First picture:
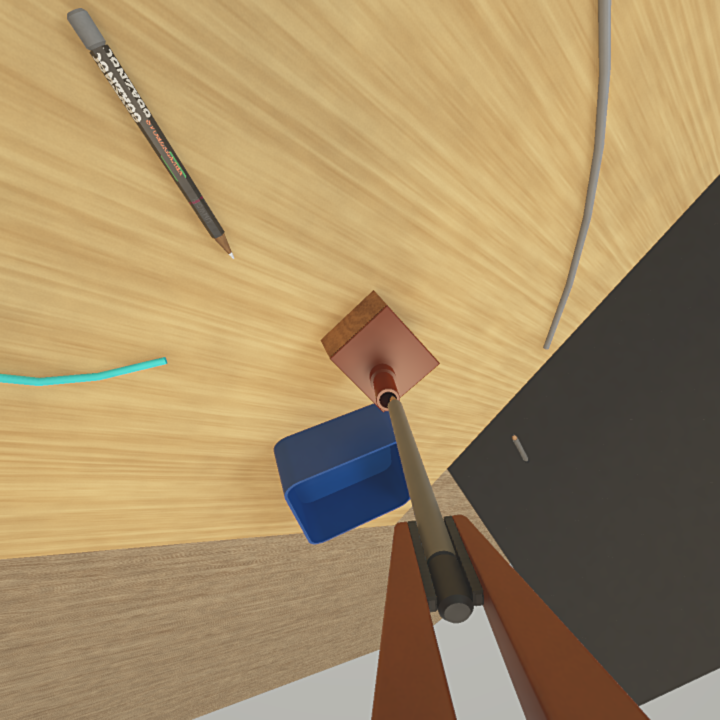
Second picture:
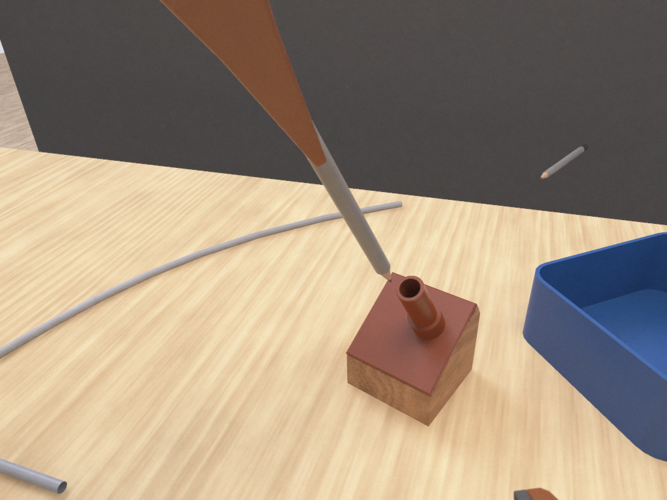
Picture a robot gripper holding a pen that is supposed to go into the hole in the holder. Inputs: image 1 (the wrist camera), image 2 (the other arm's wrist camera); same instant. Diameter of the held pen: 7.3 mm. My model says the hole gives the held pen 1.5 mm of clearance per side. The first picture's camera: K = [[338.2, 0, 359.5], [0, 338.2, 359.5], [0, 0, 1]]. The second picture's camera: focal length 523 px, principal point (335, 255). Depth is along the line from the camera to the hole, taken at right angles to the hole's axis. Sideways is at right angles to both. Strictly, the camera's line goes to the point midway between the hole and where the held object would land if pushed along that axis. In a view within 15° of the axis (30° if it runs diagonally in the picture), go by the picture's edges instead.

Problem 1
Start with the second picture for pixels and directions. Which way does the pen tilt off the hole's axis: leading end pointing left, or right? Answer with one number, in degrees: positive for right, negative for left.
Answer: 0.0

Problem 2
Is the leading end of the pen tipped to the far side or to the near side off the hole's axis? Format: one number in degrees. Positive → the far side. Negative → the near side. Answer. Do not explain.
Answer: -0.3
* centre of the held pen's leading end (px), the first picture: (391, 396)
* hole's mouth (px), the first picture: (388, 400)
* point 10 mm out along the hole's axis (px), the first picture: (389, 407)
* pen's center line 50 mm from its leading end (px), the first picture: (406, 442)
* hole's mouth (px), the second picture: (409, 288)
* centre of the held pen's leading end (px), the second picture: (390, 281)
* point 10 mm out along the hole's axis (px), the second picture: (404, 278)
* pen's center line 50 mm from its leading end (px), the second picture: (356, 222)
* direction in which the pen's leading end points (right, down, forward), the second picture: [0.35, 0.50, 0.79]
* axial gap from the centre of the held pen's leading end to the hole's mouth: 10 mm
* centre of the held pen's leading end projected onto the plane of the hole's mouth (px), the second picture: (396, 291)
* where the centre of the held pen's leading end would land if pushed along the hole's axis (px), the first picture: (390, 389)

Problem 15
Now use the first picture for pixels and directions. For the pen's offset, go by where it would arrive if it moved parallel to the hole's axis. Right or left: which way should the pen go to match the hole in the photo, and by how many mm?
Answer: Left, 3 mm
